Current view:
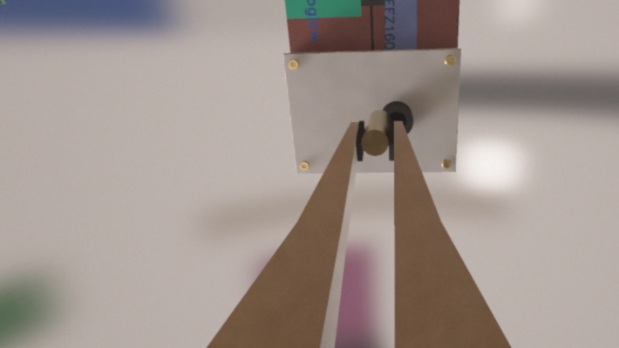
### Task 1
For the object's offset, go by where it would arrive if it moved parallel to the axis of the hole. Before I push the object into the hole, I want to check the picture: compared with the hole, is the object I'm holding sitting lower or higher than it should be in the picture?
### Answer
higher
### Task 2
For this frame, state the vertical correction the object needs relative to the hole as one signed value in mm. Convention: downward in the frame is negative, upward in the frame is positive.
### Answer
-3 mm
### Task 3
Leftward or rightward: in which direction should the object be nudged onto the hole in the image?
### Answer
Rightward
